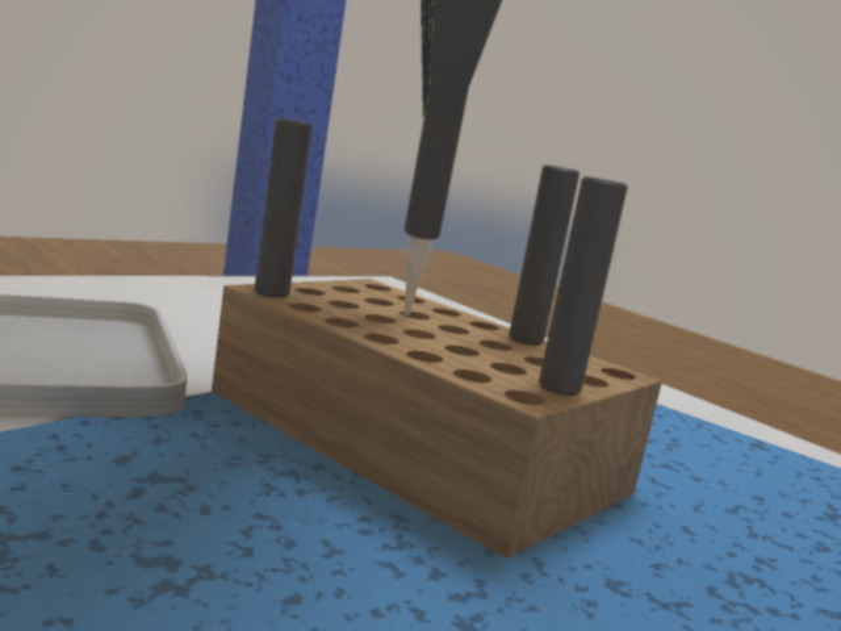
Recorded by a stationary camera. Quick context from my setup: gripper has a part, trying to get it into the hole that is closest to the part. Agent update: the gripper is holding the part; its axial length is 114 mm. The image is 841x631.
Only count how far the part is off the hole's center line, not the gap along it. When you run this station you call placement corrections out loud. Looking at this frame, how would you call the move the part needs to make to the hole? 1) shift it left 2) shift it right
2
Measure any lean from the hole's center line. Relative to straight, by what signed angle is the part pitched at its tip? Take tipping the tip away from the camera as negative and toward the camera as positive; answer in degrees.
-6.9°
